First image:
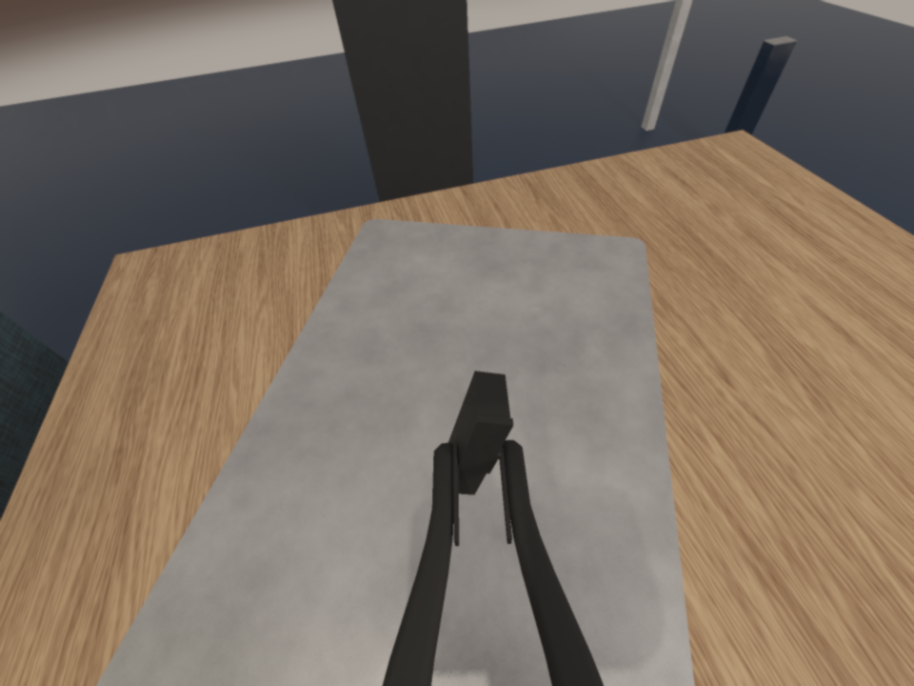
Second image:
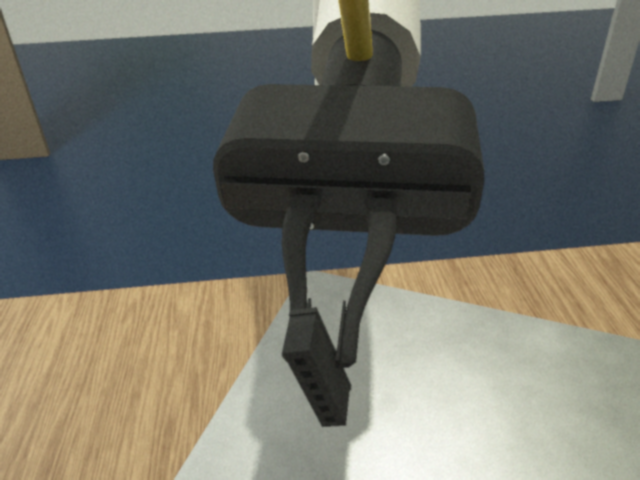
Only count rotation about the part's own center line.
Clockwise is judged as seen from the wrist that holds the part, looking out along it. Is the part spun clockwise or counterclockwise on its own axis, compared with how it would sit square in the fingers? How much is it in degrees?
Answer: Clockwise, 15°
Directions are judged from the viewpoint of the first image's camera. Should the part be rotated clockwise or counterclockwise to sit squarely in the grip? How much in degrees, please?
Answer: Counterclockwise, 15°
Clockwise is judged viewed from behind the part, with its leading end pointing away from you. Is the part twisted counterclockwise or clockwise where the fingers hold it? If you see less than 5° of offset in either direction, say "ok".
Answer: Clockwise
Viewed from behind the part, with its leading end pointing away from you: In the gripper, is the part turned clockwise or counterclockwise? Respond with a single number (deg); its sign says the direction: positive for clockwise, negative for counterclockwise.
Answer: 15
